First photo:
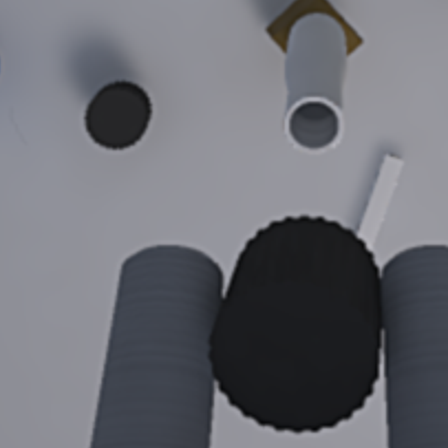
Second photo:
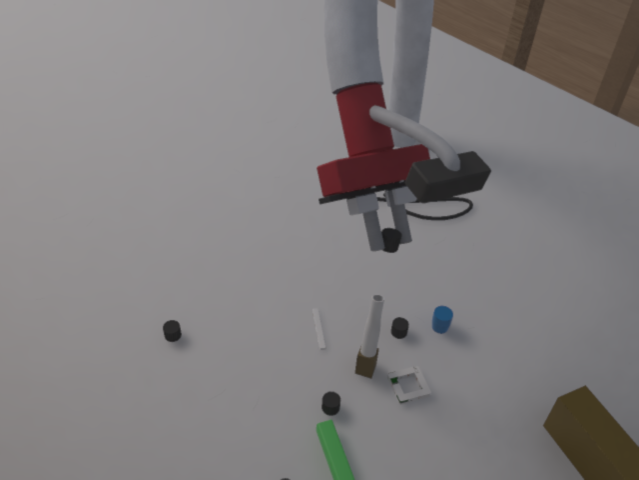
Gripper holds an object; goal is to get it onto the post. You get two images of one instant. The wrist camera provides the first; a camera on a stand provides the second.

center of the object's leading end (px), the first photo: (307, 282)
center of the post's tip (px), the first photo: (314, 125)
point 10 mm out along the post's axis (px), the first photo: (313, 141)
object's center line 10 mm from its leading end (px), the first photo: (299, 324)
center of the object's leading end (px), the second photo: (388, 247)
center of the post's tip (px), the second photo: (378, 298)
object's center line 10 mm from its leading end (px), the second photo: (390, 239)
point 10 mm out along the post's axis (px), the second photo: (379, 290)
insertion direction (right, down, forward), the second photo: [-0.09, 0.82, 0.56]
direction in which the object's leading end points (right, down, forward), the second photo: [-0.16, 0.84, 0.53]
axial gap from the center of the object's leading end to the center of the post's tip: 67 mm
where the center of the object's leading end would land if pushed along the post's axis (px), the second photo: (378, 298)
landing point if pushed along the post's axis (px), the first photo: (313, 121)

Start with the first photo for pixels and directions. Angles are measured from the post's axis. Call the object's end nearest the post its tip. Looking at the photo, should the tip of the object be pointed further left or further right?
It should be pointed further left.

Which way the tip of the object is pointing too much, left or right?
It points too much to the right.
